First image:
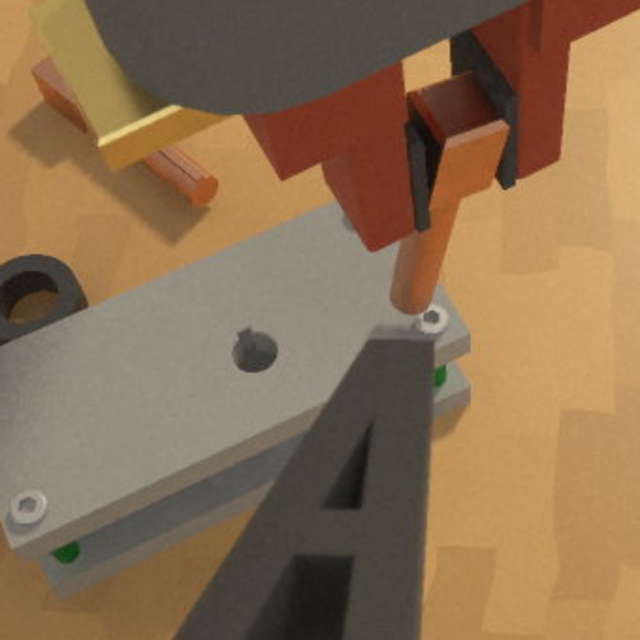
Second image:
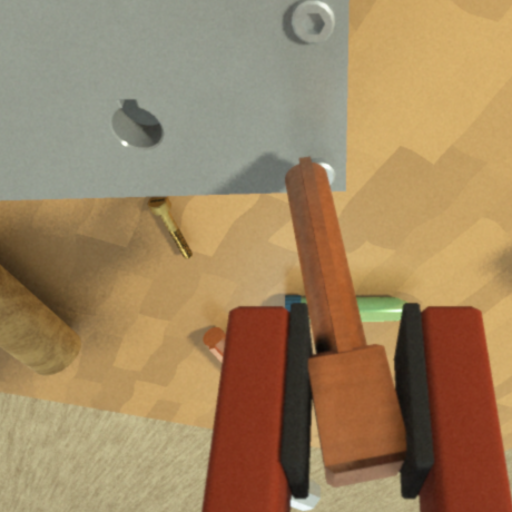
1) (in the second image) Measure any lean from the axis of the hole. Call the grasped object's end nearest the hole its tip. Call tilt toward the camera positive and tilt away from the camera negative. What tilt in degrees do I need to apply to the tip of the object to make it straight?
-4°

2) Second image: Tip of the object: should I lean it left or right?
Right.

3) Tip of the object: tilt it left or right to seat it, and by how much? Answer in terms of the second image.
Right by 9°

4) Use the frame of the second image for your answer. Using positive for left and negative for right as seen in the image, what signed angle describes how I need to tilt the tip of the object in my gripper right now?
-9°

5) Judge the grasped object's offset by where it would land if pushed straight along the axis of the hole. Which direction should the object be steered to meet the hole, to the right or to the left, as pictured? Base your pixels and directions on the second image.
It should be steered to the left.

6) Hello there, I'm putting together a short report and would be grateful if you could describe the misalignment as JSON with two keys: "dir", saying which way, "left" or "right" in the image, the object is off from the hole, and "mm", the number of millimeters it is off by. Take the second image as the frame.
{"dir": "right", "mm": 30.8}
